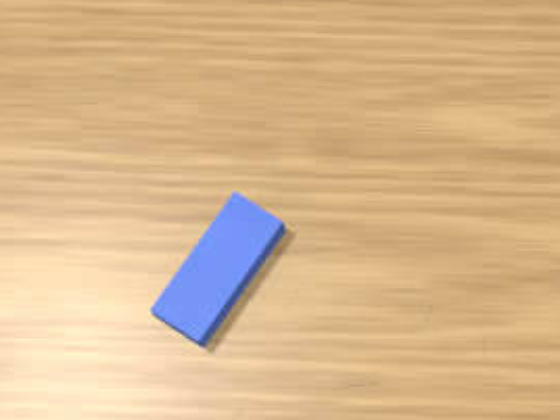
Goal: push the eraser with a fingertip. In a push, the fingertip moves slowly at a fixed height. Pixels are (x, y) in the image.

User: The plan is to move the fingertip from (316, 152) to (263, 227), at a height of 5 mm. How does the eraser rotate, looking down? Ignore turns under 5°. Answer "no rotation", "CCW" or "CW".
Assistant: no rotation
